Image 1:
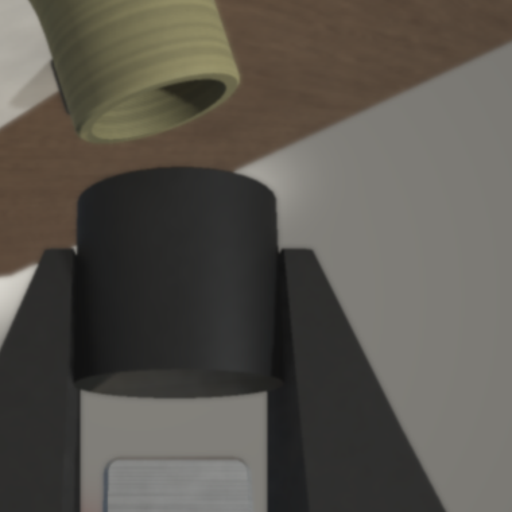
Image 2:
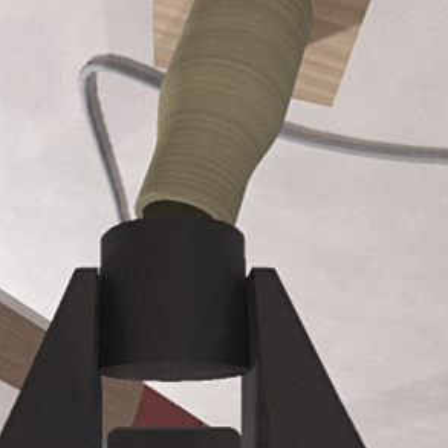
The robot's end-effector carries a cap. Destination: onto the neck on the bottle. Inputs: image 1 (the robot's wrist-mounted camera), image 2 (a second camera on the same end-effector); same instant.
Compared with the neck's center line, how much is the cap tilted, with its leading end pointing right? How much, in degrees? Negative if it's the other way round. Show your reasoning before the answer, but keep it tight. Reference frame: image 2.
Leading end at [172, 240]
20 mm back along its center line: [173, 339]
If it were straight, that would be at [141, 330]
The difference has a component of 32.9 px right
At about 5.25 px/mm, that's 32.9 / 5.25 = 6.3 mm
Its rear end leans asin(6.3 / 20) = 18° that way, so its leading end points left
Final answer: -18

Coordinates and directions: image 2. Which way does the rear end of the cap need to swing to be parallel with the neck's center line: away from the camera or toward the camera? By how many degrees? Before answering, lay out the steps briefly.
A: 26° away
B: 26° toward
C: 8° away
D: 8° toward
If it were straight, the cap would be seen about 63° from end-on
It's seen about 71° from end-on
Its rear end leans 71 - 63 = 8° away from the camera, so its leading end points toward the camera
Final answer: D

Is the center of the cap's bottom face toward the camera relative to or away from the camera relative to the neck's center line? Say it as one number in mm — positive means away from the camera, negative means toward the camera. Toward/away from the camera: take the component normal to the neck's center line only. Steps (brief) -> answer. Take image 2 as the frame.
Image 2: leading end at [172, 240], neck at [181, 224]
Image 1: leading end at [176, 203], neck at [159, 110]
Let g be the gap along the axis, d the offset away from image 2's camera, and s the offset to the right in image 2
s ≈ -0.8 mm
In image 2 it looks 3.7 mm out along the axis: 0.87 g + 0.48 d = 3.7
In image 1 it looks 13.3 mm out along the axis: 0.96 g - 0.27 d - 0.06 s = 13.3
Solving: g = 10.6 mm, d = -11.5 mm
Final answer: -11.5
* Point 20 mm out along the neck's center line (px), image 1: [205, 253]
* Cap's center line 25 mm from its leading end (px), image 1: [178, 375]
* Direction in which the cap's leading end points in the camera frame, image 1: [0.00, -0.97, 0.24]
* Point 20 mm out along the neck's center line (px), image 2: [155, 303]
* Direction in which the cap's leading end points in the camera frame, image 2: [0.00, -0.97, 0.24]
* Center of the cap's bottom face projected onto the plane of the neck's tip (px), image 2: [186, 197]
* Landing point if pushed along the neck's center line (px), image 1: [154, 135]
